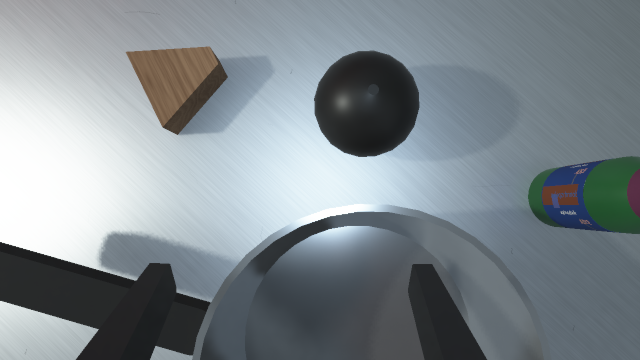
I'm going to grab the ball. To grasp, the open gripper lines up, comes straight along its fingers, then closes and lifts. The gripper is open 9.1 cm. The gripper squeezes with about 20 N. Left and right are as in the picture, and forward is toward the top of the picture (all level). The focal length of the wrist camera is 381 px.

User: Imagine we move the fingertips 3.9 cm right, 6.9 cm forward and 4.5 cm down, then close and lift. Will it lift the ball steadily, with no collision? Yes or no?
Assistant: No

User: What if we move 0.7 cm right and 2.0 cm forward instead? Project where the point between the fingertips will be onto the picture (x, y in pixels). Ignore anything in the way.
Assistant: (311, 224)

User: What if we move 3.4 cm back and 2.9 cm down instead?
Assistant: (295, 341)

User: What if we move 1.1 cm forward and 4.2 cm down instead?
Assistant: (297, 237)

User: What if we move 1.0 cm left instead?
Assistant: (266, 276)
